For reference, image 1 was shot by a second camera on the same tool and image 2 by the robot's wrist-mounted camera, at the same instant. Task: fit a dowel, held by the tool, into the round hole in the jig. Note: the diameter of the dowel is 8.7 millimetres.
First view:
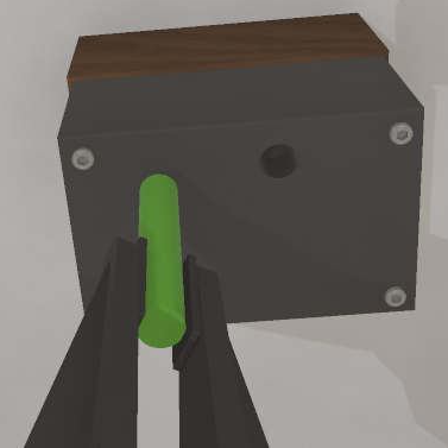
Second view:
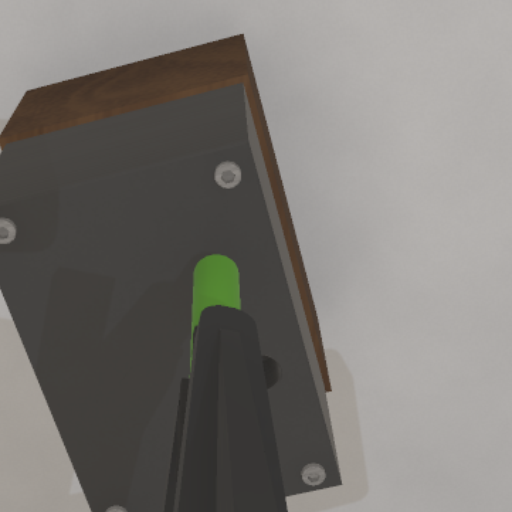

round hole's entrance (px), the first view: (279, 162)
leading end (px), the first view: (158, 191)
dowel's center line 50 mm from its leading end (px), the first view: (160, 327)
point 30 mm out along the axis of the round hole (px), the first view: (299, 227)
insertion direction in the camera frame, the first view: [0.00, -0.40, 0.92]
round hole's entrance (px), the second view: (259, 374)
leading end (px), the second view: (216, 274)
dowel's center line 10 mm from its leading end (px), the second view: (216, 300)
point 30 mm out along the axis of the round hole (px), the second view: (266, 467)
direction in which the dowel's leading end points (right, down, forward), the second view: [0.00, -0.41, 0.91]
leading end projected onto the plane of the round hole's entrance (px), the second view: (216, 259)
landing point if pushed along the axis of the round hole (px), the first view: (158, 178)
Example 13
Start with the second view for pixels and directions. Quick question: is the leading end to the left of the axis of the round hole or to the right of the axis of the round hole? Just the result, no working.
left
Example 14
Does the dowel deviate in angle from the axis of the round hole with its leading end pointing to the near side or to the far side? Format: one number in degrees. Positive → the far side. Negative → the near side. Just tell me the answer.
0
